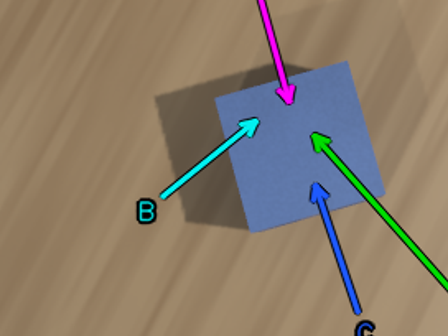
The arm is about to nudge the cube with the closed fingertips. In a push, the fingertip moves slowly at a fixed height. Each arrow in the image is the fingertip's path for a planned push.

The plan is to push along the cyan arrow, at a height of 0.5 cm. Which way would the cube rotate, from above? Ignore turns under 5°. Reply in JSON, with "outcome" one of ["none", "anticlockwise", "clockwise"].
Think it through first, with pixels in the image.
The push goes from (163, 196) to (255, 121).
In the image, it goes mostly right.
The center of mass is at (302, 149).
The push's line passes above the center of mass.
Pushing right, above the center of mass, turns it clockwise.
Answer: {"outcome": "clockwise"}
